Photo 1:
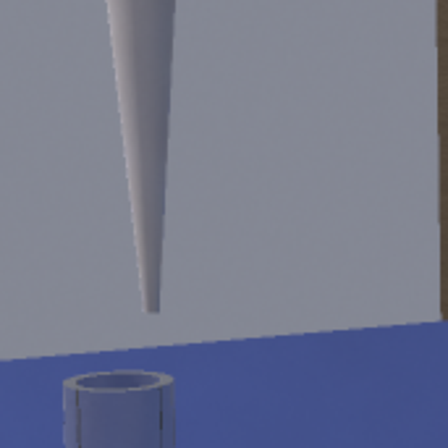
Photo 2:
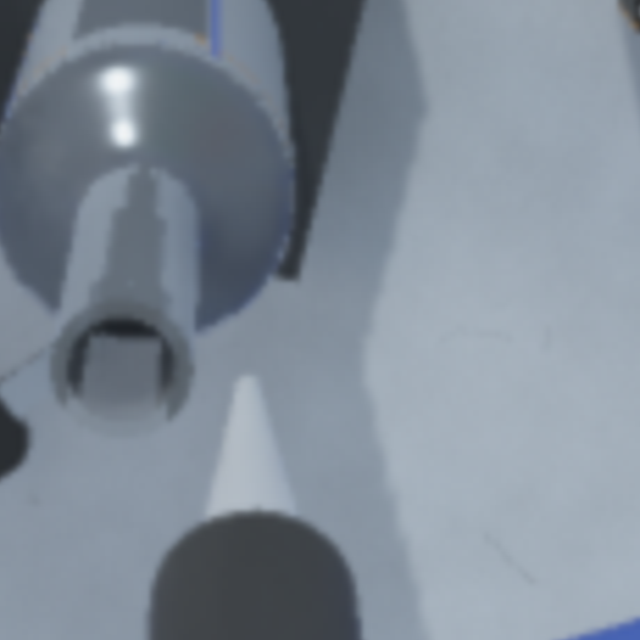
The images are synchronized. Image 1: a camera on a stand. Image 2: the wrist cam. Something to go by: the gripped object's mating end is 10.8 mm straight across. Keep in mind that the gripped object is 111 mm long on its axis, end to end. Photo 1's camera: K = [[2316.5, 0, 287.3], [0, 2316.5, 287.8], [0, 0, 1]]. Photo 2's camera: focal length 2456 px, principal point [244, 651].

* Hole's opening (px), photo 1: [118, 381]
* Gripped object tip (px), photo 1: [151, 312]
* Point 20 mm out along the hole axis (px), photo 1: [113, 231]
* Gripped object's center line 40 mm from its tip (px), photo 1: [141, 19]
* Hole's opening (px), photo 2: [121, 370]
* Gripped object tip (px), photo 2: [248, 385]
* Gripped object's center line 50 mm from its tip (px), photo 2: [253, 593]
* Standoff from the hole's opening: 7.2 mm
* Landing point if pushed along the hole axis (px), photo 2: [247, 361]
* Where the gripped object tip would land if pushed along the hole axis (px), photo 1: [153, 363]
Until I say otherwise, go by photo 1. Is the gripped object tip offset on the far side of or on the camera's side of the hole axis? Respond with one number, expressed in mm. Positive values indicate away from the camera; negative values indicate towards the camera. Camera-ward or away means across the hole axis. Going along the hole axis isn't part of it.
12.0
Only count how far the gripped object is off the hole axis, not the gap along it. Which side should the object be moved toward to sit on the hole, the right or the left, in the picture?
left
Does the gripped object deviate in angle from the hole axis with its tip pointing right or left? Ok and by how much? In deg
0°
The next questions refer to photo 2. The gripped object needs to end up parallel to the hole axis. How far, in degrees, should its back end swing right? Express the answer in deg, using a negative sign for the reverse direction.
0
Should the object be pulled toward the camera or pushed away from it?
pushed
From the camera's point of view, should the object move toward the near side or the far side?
Toward the far side.
